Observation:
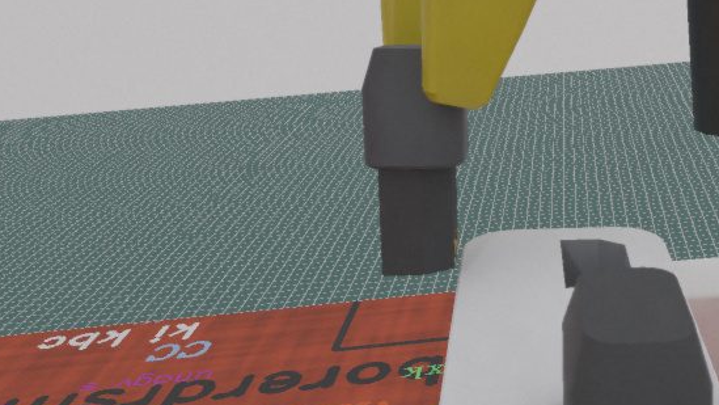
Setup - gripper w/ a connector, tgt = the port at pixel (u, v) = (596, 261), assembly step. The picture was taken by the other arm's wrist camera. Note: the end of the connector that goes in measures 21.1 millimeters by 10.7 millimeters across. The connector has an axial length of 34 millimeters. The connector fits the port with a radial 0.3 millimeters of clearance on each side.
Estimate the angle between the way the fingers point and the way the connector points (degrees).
13°
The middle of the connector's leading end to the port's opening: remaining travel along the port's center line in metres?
0.0015 m
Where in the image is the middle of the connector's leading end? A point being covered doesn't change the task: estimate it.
(423, 259)
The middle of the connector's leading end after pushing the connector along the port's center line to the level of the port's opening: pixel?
(423, 267)
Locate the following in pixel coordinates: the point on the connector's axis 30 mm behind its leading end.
(416, 74)
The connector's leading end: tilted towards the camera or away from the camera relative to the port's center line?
towards
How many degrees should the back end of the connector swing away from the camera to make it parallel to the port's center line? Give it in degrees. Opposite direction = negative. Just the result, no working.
-8
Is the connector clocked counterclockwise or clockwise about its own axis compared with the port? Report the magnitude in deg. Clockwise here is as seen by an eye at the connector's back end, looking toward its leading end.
counterclockwise, 1°
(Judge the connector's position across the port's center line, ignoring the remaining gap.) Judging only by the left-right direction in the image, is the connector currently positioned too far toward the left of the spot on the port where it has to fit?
Yes
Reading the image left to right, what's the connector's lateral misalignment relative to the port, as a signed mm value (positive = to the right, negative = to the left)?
-28.2 mm
